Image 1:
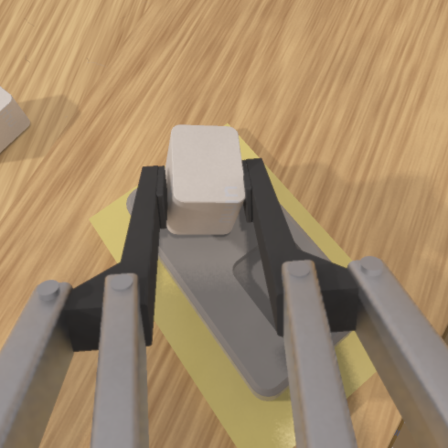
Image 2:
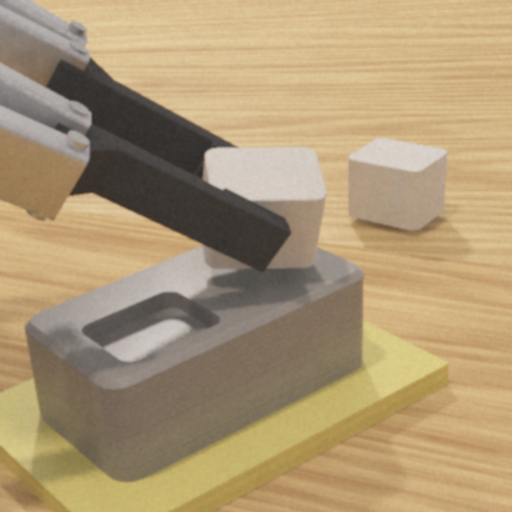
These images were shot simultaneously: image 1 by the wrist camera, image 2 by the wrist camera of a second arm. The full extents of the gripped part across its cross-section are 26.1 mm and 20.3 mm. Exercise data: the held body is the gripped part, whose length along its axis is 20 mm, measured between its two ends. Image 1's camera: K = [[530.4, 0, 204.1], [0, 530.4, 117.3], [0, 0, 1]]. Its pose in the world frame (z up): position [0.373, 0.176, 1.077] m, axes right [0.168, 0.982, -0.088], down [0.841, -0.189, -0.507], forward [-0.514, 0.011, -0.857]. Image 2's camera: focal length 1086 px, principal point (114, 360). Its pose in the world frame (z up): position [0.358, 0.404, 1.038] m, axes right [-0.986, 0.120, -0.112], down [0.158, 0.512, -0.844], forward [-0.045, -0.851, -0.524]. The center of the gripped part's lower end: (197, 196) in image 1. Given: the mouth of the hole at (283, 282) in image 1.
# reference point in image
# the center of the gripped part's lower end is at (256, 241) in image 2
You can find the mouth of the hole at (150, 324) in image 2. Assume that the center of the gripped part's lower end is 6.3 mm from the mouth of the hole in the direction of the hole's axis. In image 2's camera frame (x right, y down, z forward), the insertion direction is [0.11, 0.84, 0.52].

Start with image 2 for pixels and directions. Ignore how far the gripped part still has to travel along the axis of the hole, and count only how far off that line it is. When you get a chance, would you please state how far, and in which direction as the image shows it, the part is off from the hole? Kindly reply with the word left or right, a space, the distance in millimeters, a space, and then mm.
right 26.0 mm
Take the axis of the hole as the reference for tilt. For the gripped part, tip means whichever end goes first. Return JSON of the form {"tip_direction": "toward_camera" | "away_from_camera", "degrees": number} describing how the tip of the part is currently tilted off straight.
{"tip_direction": "away_from_camera", "degrees": 14}
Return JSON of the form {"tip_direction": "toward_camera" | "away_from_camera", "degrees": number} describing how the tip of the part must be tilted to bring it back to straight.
{"tip_direction": "toward_camera", "degrees": 14}
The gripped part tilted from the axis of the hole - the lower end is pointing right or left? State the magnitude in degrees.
left, 7 degrees
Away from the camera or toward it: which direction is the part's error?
Away from the camera.
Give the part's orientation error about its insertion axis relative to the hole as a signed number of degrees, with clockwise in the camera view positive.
33°
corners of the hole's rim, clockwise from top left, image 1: (227, 267), (281, 226), (342, 297), (286, 344)
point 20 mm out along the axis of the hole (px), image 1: (286, 264)
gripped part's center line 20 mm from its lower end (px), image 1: (207, 161)
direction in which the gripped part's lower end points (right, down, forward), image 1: [-0.15, 0.61, 0.78]
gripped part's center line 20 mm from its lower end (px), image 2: (264, 173)
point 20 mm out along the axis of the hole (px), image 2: (141, 245)
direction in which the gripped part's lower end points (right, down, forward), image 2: [-0.01, 0.70, 0.71]
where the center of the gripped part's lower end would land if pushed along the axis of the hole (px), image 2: (257, 265)
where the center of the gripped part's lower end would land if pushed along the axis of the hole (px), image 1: (199, 203)
